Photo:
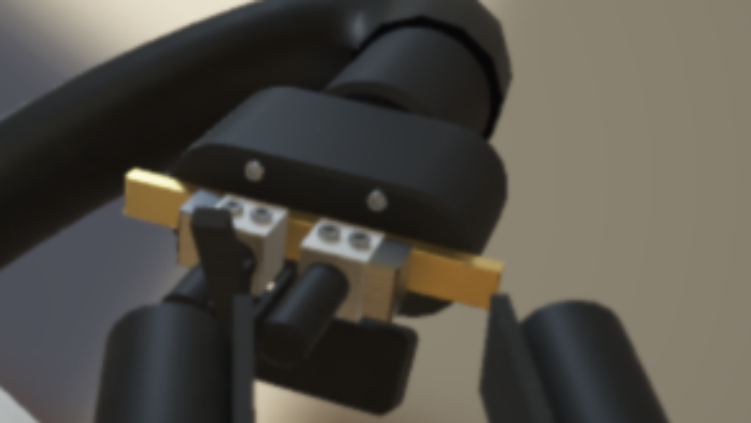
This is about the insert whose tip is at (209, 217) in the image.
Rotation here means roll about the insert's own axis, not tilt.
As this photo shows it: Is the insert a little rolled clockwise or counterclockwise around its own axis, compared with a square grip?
Counterclockwise
